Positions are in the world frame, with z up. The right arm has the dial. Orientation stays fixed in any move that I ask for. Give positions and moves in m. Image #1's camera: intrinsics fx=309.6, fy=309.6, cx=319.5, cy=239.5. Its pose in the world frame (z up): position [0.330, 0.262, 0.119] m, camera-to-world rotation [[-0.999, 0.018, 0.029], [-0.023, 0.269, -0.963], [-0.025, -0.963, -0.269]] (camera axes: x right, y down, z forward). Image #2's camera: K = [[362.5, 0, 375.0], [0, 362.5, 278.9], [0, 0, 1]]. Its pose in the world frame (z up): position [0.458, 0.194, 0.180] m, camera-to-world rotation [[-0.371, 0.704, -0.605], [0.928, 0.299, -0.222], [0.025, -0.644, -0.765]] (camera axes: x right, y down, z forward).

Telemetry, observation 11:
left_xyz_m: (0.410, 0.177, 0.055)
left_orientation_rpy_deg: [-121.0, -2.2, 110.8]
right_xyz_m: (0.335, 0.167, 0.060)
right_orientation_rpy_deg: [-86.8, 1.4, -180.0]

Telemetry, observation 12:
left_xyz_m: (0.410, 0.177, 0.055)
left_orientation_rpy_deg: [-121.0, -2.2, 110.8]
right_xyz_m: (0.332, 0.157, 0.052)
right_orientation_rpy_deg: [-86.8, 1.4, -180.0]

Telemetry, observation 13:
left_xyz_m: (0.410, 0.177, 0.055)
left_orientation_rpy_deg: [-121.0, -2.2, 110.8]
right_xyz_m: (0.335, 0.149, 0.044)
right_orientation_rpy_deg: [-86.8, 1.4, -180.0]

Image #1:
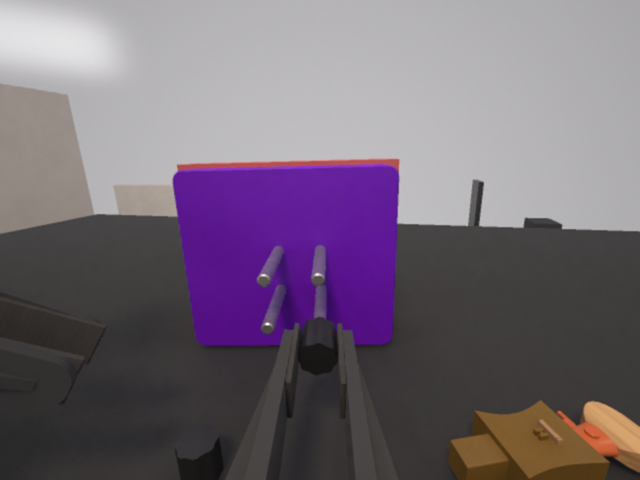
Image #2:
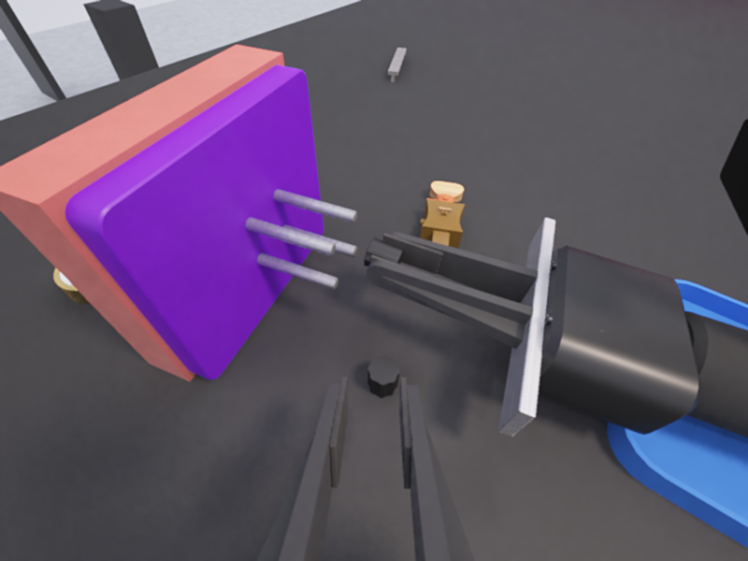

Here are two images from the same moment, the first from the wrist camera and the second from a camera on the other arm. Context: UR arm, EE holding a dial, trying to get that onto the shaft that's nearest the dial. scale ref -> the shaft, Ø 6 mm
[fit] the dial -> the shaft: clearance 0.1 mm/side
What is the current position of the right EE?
(0.335, 0.149, 0.044)
